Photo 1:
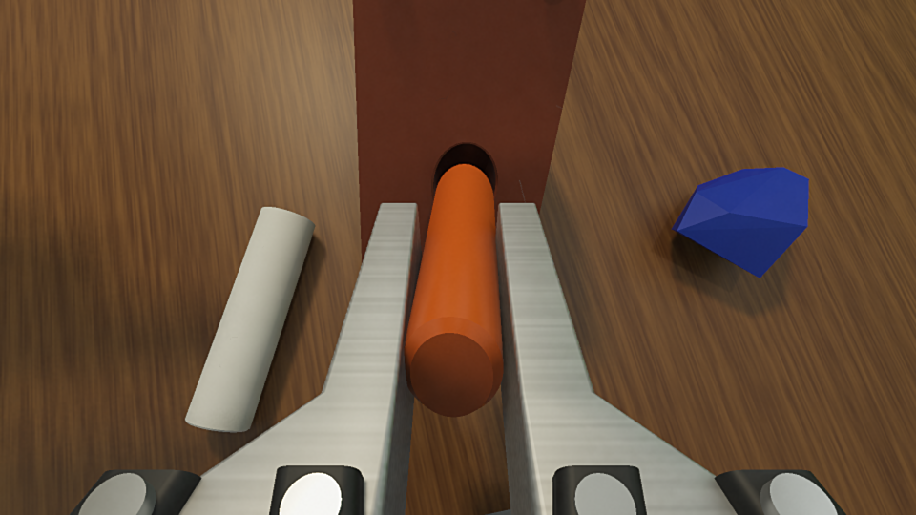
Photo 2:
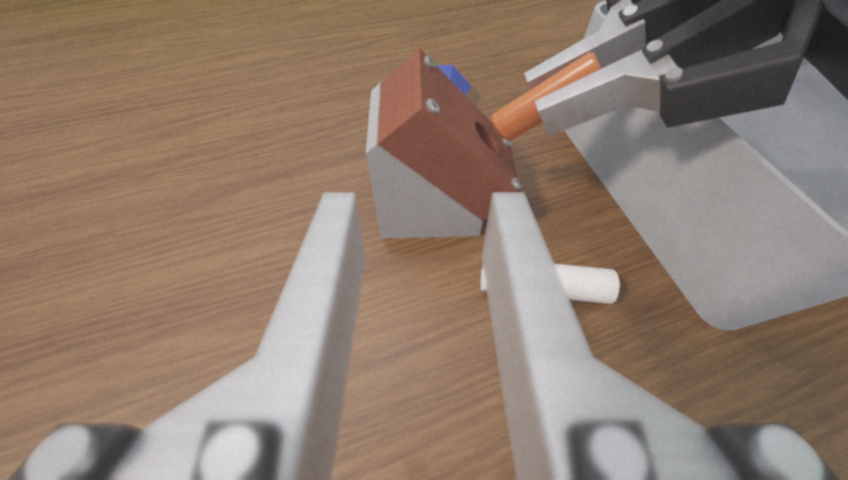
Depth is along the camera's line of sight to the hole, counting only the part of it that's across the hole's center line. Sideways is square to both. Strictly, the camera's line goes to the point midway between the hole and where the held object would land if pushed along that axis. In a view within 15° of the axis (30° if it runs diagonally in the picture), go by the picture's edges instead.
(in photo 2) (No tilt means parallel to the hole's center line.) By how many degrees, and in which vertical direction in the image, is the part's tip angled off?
3° up
